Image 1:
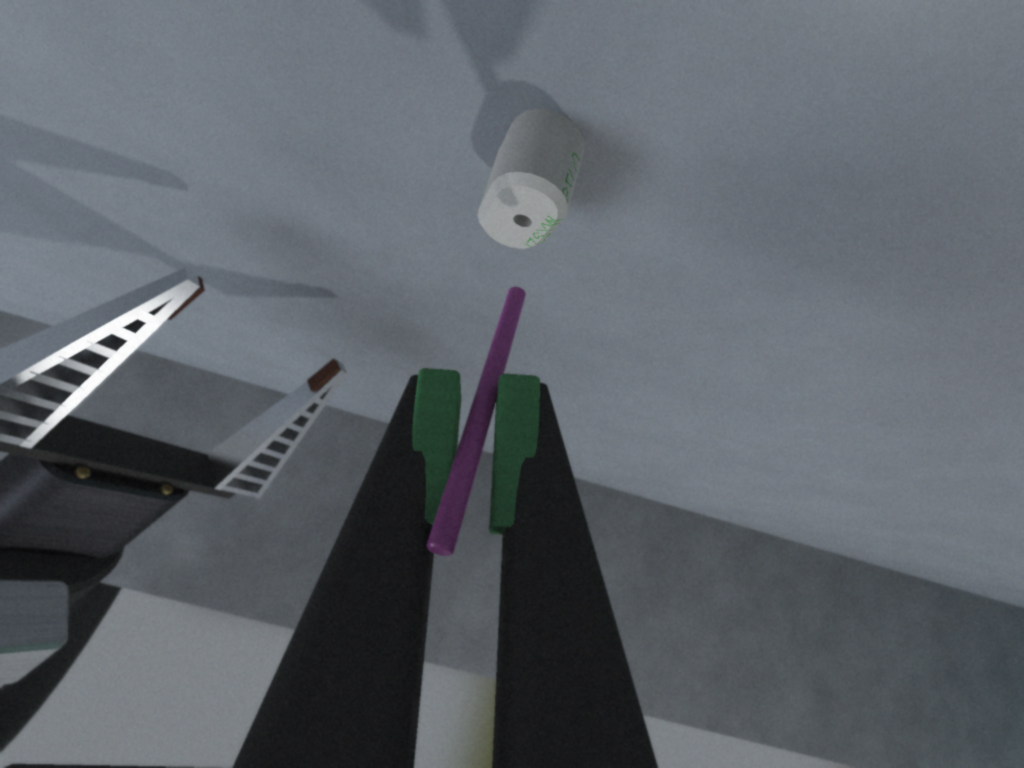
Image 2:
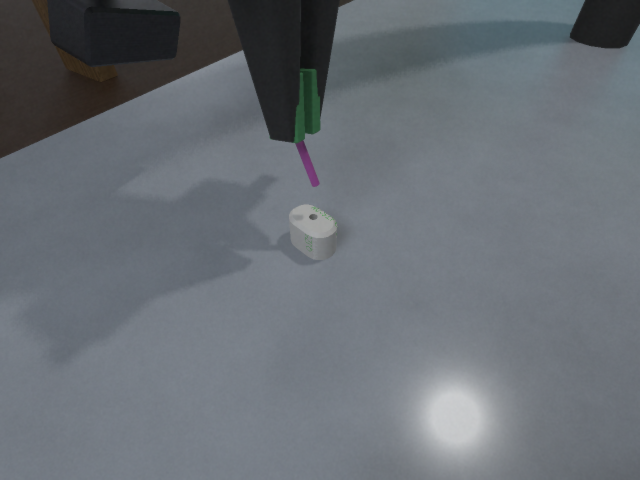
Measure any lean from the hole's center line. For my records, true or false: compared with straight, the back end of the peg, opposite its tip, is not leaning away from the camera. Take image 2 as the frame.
False

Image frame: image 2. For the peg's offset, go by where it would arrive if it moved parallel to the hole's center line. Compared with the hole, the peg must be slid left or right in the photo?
Left

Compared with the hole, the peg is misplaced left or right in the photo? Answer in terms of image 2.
Right

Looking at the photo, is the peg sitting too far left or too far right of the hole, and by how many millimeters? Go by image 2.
Too far right, 1.6 mm

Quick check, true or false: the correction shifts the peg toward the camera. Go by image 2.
True

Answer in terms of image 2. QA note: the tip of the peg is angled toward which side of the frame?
Right
